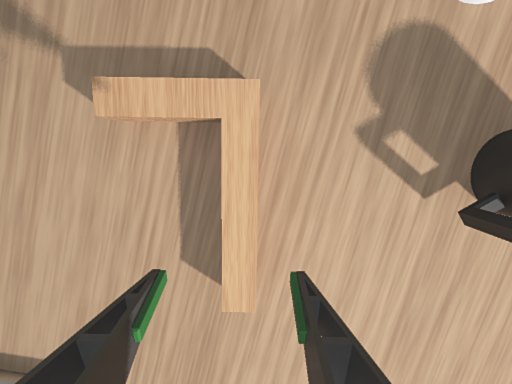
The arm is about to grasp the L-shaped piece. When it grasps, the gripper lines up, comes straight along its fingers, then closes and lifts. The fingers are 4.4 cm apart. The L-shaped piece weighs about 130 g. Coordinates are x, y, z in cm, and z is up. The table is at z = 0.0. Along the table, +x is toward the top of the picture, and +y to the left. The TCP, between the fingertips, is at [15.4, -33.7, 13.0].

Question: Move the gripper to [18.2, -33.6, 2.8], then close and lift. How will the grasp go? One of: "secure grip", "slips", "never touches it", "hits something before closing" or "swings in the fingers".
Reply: secure grip

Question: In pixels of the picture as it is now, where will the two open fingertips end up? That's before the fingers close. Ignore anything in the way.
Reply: [209, 173] and [271, 174]

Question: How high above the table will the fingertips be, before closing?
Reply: 2.8 cm

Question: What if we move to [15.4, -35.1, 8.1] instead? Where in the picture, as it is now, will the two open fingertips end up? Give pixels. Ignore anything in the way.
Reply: [222, 234] and [305, 234]
